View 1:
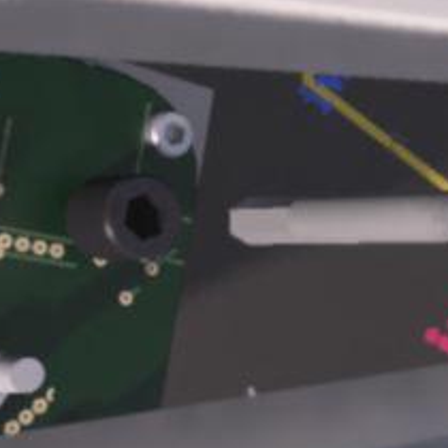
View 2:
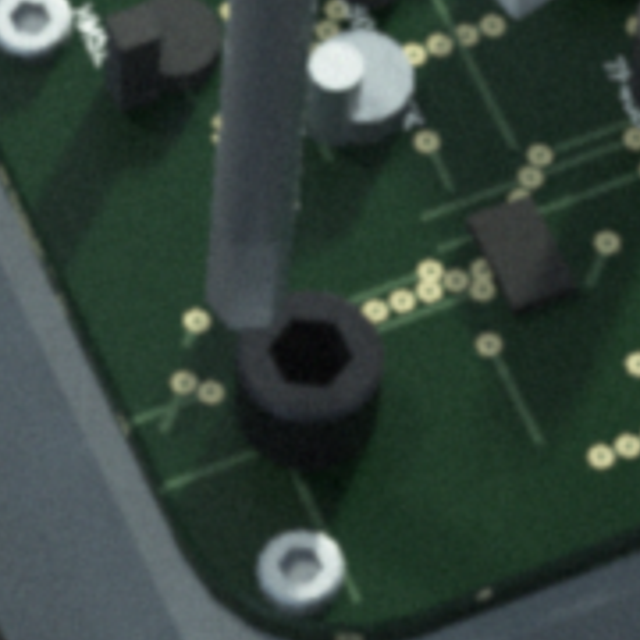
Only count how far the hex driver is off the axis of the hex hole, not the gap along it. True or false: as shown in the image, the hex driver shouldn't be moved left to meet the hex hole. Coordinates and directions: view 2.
True
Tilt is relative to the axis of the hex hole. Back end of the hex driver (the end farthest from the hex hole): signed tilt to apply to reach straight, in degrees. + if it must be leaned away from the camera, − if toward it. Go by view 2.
-2°
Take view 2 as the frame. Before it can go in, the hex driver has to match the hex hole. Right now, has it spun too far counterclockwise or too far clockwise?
counterclockwise
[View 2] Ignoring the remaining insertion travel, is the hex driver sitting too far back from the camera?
No.
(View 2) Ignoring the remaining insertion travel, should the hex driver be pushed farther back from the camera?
Yes.
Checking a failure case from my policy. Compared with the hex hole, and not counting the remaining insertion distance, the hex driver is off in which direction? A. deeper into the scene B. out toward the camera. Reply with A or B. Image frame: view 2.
B
